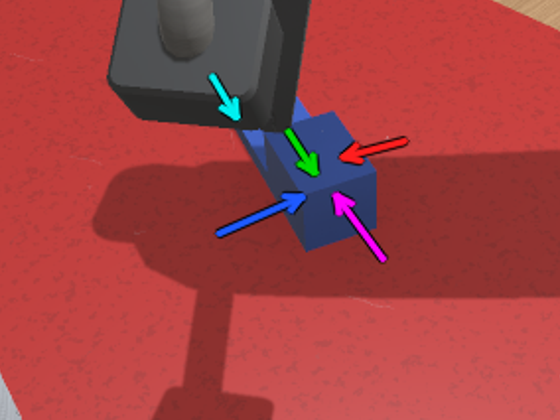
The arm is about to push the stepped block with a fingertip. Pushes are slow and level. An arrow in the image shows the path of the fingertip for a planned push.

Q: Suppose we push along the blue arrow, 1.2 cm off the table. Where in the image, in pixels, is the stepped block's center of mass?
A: (308, 166)

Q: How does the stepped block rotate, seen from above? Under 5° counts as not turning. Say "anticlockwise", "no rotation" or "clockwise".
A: anticlockwise
